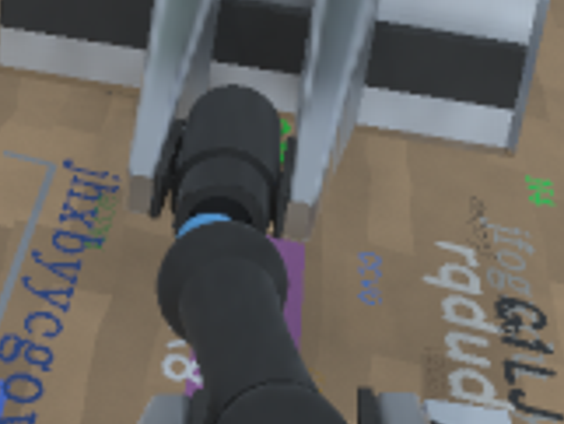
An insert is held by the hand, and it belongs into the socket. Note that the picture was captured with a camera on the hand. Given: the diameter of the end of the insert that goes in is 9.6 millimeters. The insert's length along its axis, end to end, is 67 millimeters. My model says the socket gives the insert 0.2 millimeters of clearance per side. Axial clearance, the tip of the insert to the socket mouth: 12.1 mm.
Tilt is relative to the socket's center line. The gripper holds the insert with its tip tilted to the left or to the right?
The tip is tilted to the left.
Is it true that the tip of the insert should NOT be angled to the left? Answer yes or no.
yes
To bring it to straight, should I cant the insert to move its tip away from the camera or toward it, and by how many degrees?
Tip toward the camera, 6°
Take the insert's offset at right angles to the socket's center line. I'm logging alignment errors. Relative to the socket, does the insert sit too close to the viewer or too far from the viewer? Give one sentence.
It sits too close to the viewer.
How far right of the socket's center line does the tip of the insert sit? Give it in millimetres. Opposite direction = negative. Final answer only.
-1
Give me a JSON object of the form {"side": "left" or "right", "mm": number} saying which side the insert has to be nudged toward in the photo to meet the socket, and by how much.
{"side": "right", "mm": 1}
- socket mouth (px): (220,226)
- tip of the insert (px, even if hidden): (208,244)
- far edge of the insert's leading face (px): (204,274)
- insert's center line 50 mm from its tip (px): (265,412)
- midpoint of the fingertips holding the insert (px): (284,420)
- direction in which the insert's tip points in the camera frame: [-0.17, -0.21, 0.96]
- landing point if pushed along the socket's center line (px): (214,209)
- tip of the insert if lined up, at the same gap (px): (215,262)
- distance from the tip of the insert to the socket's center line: 3 mm
